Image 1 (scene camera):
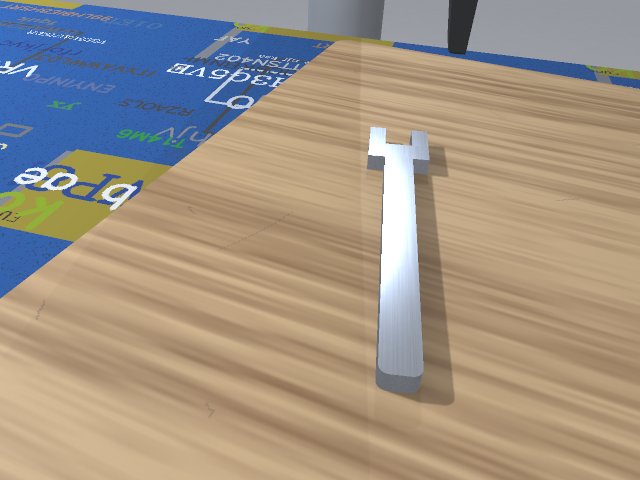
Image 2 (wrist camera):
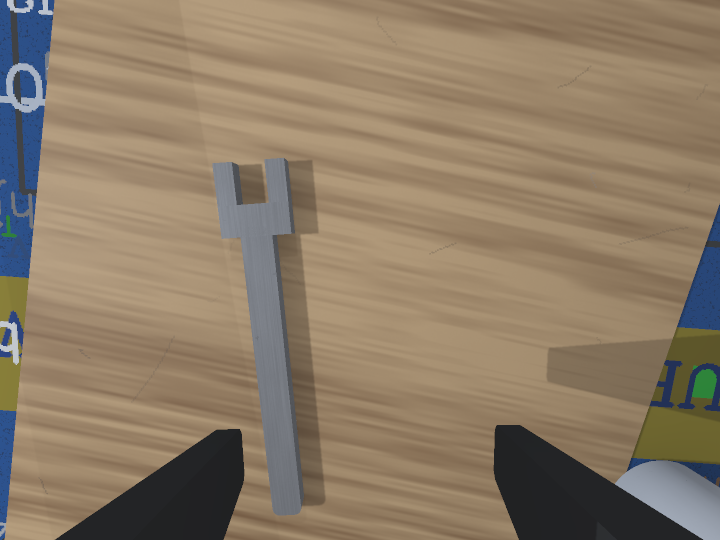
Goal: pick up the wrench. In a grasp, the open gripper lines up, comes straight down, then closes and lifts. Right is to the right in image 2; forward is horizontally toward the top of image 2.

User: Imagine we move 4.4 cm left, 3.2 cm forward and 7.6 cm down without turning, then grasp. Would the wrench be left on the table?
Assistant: No

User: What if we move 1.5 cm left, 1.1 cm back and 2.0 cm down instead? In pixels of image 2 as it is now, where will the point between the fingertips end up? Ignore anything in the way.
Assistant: (319, 442)
